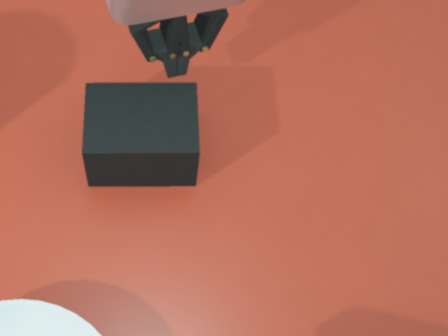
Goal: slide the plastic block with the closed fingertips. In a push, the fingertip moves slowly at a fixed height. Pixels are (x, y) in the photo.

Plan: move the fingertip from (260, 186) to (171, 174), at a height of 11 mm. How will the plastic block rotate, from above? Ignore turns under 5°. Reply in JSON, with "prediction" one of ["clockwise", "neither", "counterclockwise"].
{"prediction": "clockwise"}
